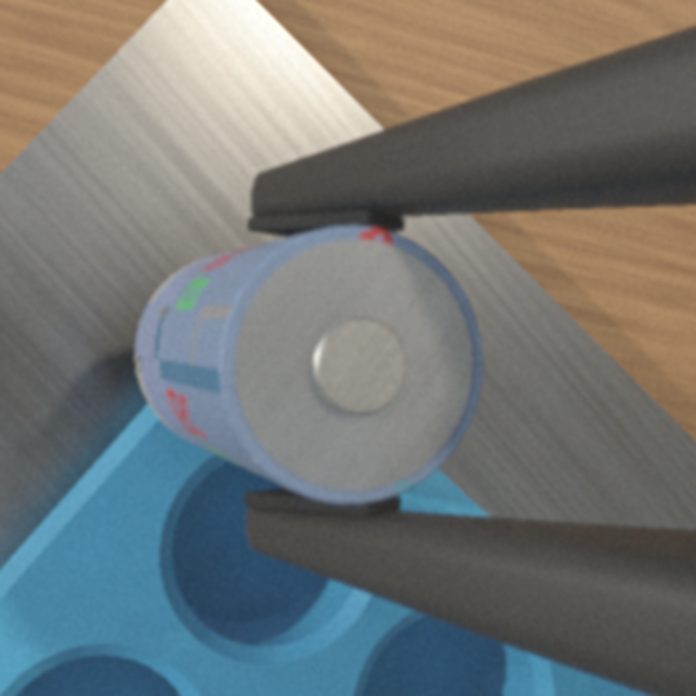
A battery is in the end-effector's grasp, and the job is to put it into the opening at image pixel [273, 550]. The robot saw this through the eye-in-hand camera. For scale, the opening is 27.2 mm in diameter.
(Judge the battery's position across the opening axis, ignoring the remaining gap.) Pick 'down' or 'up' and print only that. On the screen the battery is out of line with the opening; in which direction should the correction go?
down
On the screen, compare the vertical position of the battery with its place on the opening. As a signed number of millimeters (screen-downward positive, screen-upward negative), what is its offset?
-27.0 mm
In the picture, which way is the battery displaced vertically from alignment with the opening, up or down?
Up
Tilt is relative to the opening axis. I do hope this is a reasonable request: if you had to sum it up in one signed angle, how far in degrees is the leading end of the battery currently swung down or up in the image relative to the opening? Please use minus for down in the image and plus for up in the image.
+1.8°
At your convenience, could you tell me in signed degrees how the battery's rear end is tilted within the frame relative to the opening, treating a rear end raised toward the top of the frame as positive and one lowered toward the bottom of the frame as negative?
-1.8°
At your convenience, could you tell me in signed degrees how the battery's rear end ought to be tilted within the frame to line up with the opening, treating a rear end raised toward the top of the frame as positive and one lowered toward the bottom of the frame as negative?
+1.8°
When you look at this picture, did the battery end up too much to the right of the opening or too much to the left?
left
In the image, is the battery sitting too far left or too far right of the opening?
Left
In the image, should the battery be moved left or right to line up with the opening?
Right
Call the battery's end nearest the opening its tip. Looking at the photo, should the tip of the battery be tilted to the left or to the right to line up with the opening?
To the right.
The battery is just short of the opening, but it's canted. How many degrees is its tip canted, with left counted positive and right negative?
+2.2°
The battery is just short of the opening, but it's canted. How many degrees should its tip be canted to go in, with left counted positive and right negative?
-2.2°
